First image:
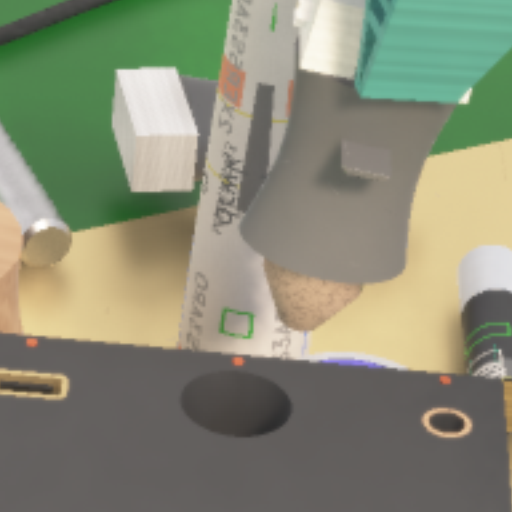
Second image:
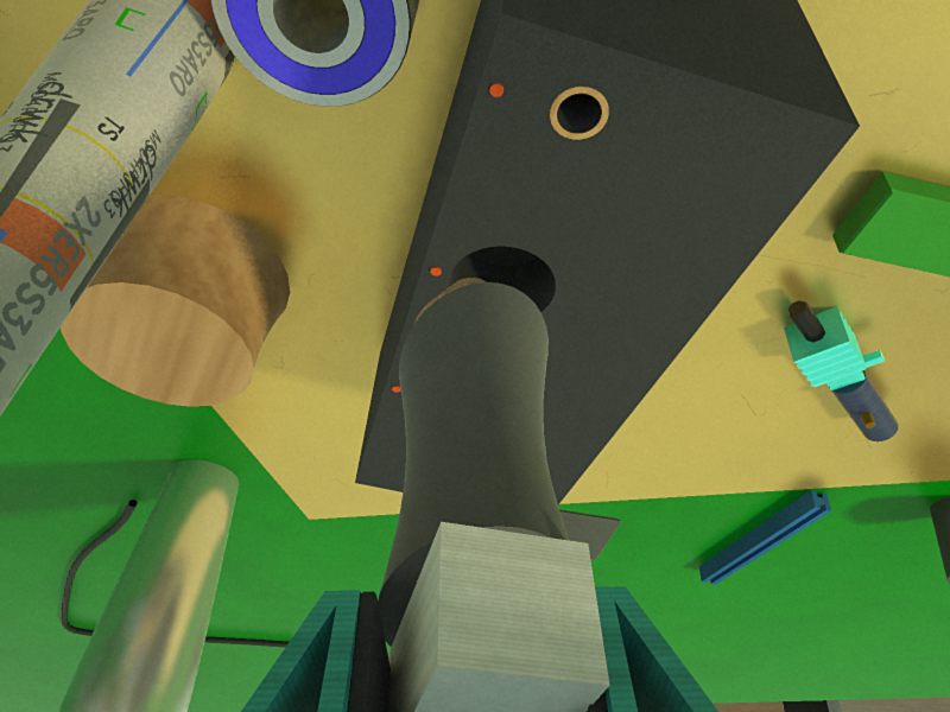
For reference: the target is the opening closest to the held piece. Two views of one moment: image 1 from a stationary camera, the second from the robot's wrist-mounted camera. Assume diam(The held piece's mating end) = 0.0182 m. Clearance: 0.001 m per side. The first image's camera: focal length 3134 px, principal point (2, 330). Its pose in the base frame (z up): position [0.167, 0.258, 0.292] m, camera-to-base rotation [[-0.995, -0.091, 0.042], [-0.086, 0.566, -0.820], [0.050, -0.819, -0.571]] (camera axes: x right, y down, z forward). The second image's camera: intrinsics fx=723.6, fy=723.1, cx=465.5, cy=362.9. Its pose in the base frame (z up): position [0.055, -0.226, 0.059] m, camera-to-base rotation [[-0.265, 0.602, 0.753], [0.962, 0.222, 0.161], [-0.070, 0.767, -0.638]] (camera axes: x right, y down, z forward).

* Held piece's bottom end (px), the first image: (298, 318)
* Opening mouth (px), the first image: (236, 403)
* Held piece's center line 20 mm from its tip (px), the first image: (327, 230)
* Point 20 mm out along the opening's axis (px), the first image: (246, 312)
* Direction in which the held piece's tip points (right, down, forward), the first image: [-0.20, 0.78, 0.60]
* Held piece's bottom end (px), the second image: (471, 296)
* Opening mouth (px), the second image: (502, 287)
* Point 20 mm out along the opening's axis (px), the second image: (497, 368)
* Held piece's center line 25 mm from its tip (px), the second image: (473, 404)
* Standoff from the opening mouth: 14 mm
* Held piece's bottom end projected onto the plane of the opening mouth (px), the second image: (476, 239)
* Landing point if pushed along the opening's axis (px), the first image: (290, 383)

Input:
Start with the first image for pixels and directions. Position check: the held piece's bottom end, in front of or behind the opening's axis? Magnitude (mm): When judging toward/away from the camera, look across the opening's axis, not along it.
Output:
8 mm behind

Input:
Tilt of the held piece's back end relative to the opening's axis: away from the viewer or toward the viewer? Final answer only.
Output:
Toward

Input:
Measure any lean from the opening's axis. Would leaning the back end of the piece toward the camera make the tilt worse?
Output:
Yes

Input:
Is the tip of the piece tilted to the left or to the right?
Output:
The tip is tilted to the left.

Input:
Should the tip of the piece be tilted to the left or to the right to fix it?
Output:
The tip should be tilted to the right.
